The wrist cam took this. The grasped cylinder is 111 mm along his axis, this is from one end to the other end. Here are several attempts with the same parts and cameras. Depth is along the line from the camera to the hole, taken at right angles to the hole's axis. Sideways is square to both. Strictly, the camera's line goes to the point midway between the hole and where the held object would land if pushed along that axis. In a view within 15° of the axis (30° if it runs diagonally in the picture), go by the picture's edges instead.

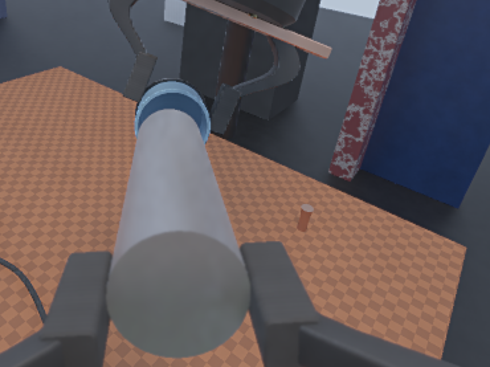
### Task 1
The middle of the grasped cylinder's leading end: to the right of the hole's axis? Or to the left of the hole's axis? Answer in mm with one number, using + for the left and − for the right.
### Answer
2

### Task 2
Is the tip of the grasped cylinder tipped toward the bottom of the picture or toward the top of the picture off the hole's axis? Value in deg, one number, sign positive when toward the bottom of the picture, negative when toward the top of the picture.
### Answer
-1.0

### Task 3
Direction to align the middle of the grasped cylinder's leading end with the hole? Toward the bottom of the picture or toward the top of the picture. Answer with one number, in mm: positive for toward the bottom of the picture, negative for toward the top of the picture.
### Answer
-3

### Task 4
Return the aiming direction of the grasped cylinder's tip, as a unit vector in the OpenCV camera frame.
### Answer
[-0.03, -0.22, 0.98]

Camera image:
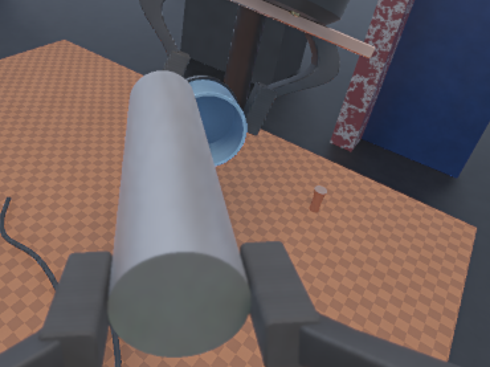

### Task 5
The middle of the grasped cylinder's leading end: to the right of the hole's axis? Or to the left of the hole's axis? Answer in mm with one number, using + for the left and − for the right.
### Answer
18

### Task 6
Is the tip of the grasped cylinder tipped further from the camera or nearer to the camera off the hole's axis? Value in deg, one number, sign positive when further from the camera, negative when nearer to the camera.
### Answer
-7.3

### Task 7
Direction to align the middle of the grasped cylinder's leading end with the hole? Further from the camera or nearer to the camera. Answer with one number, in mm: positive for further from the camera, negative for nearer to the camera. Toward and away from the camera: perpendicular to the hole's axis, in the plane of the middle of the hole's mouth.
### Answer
20

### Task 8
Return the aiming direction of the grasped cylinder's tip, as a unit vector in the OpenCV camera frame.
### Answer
[-0.06, -0.40, 0.92]

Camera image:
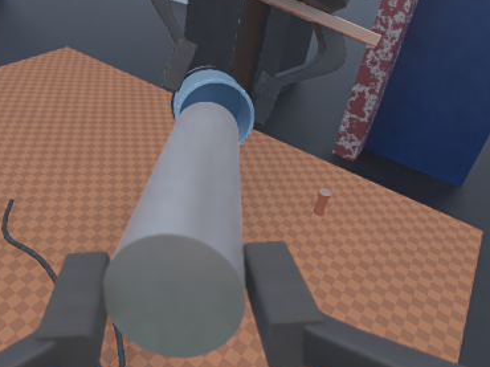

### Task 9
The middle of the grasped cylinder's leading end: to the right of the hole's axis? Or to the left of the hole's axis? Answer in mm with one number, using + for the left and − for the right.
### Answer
6

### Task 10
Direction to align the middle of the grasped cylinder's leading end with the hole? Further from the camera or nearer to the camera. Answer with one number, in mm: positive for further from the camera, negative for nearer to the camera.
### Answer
-2

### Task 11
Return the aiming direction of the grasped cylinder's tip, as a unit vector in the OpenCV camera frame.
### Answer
[0.13, -0.25, 0.96]

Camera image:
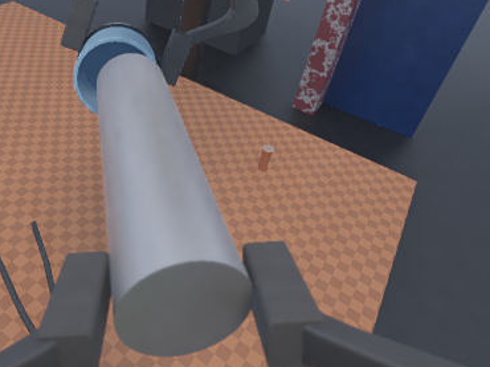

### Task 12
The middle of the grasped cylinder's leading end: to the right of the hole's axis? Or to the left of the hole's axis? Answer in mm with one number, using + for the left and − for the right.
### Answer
-6

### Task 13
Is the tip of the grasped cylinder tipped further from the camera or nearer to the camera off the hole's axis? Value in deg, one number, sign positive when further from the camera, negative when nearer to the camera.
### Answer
-7.5

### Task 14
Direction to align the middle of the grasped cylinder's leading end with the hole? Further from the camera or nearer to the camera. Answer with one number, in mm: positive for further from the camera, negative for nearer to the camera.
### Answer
0

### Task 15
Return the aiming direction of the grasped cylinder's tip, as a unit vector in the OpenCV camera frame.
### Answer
[-0.19, -0.47, 0.86]
